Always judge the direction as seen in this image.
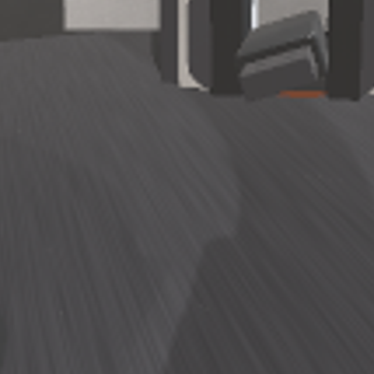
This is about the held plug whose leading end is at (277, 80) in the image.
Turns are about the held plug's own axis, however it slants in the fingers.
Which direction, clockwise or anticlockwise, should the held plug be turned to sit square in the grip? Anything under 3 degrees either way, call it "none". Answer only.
Clockwise
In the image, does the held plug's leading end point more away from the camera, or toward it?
Toward
